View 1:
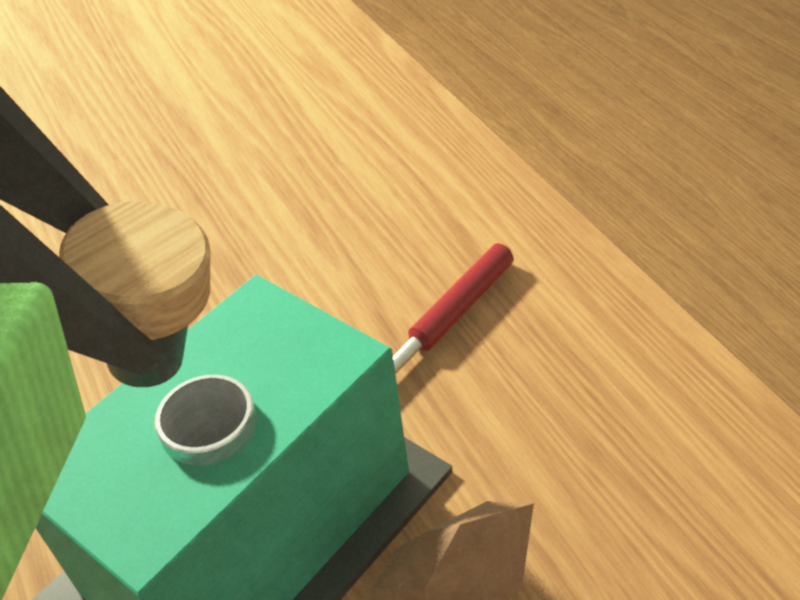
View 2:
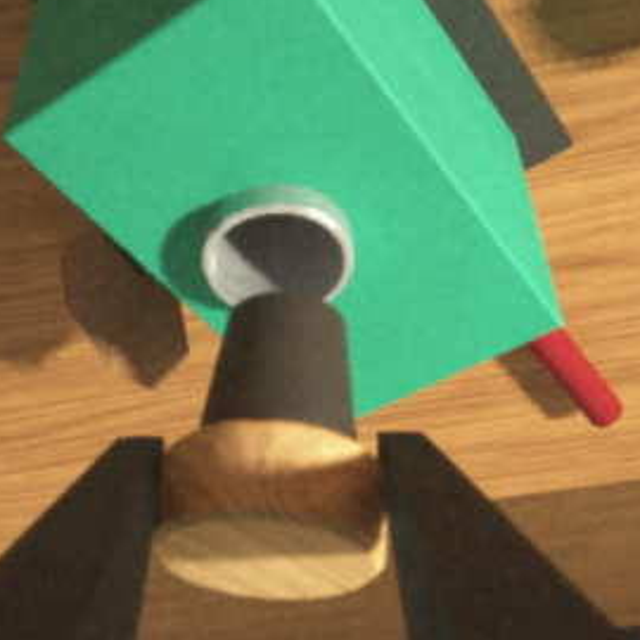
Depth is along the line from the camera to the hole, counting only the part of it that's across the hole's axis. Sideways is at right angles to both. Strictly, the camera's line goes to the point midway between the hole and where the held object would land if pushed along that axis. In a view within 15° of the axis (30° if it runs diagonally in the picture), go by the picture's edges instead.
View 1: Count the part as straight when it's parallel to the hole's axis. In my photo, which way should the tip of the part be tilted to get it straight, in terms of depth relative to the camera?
Toward the camera
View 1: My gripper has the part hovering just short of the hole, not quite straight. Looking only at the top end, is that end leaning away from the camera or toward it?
Toward the camera.
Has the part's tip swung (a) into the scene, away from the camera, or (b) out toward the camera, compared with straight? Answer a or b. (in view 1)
a
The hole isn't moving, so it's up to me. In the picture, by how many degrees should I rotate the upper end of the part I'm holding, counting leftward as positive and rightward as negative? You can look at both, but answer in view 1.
11°
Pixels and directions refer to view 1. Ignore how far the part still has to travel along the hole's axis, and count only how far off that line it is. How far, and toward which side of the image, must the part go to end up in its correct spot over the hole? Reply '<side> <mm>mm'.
right 7.7mm
